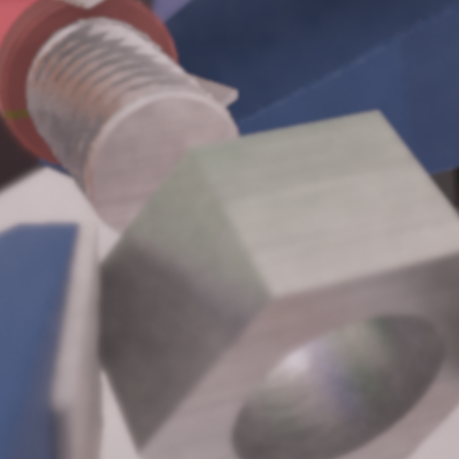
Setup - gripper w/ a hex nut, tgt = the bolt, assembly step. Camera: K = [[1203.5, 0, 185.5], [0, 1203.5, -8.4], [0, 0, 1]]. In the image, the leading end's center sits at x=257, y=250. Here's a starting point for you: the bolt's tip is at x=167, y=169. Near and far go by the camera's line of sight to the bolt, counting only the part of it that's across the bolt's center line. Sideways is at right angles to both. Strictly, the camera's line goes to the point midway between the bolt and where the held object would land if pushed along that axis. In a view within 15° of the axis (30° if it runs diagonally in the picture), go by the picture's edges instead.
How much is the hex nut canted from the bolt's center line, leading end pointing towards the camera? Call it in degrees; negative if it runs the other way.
18

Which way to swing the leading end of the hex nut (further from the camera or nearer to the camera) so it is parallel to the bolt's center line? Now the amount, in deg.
Further, 18 degrees

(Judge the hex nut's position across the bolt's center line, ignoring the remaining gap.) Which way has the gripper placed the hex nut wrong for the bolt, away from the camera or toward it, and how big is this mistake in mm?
Toward the camera, 2.6 mm.

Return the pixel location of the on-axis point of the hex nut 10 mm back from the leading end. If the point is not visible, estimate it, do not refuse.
x=316, y=354

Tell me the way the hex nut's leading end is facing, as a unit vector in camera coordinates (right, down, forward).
[-0.37, -0.58, 0.73]

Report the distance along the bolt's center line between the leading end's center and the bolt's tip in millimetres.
21.7 mm

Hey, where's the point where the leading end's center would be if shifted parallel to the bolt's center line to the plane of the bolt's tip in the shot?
x=161, y=143

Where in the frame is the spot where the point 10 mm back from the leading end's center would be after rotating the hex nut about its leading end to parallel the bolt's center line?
x=316, y=317
